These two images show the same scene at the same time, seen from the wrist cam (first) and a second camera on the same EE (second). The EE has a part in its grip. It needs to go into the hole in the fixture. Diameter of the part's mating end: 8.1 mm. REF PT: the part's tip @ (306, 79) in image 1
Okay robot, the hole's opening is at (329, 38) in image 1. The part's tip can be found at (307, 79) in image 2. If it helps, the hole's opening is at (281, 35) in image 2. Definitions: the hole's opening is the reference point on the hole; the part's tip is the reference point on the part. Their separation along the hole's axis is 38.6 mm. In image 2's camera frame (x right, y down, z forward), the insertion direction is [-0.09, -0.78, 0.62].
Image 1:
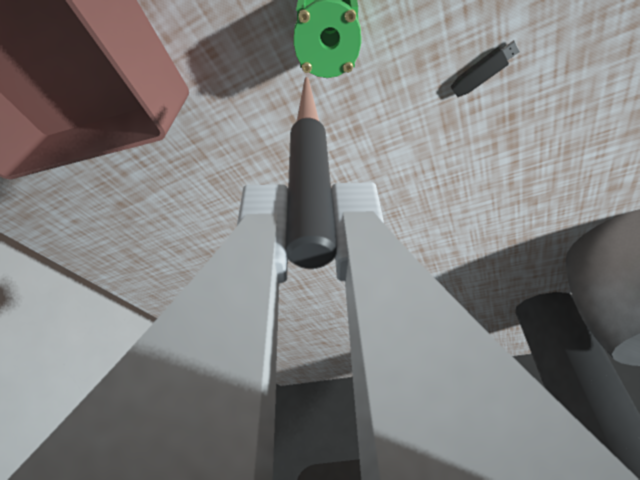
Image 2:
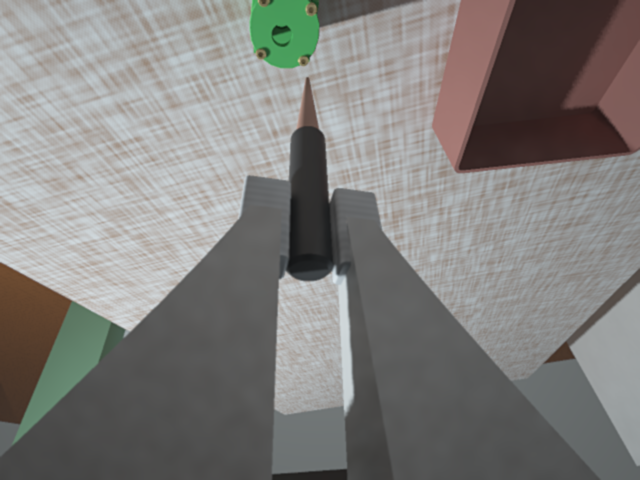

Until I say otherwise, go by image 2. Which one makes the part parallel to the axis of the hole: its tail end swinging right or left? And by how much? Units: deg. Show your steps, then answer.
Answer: Tip at (307, 79)
50 mm back along its center line: (308, 166)
If it were straight, that would be at (319, 164)
The difference has a component of 11.0 px left
At about 3.54 px/mm, that's 11.0 / 3.54 = 3.1 mm
Its tail end leans asin(3.1 / 50) = 4° that way, so its tip points right
So: Right, 4°
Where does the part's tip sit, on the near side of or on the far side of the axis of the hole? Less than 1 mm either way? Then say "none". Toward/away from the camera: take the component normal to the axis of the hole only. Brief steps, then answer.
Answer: Image 2: tip at (307, 79), hole at (281, 35)
Image 1: tip at (306, 79), hole at (329, 38)
Let g be the gap along the axis, d the offset away from image 2's camera, and s the offset to the right in image 2
s ≈ 8.7 mm
In image 2 it looks 13.8 mm out along the axis: 0.34 g + 0.94 d - 0.07 s = 13.8
In image 1 it looks 12.8 mm out along the axis: 0.32 g - 0.93 d + 0.21 s = 12.8
Solving: g = 38.4 mm, d = 1.4 mm
So: Far side
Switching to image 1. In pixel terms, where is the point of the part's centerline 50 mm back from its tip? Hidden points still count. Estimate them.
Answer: (308, 157)
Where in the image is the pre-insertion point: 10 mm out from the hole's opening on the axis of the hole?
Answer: (329, 47)
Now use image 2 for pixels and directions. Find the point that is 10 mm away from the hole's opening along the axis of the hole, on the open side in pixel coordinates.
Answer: (282, 45)
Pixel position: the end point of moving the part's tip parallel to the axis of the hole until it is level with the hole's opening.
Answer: (301, 37)
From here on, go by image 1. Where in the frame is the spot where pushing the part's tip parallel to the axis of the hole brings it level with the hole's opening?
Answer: (310, 40)
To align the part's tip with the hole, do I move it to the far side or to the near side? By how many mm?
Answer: Near side, 1.2 mm
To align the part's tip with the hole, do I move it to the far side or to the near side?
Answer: Near side
